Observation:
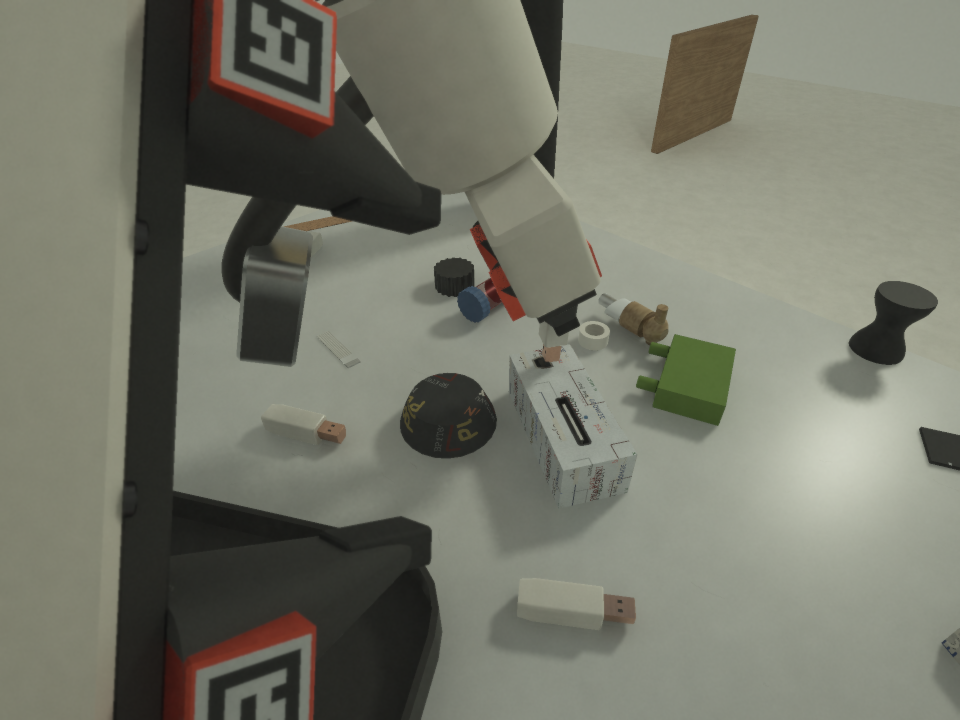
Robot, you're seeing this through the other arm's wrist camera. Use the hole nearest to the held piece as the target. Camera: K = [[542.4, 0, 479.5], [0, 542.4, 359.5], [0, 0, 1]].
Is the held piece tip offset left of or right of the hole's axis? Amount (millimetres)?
right, 4.0 mm
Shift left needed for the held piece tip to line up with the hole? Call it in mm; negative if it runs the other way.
4.0
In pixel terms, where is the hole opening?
[542, 362]
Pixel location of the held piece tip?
[550, 357]
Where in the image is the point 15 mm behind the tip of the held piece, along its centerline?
[553, 334]
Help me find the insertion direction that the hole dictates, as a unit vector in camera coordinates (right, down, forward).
[0.02, 0.77, 0.64]
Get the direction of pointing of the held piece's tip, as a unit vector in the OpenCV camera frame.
[-0.02, 0.75, 0.66]
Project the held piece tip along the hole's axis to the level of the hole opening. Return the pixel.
[549, 362]
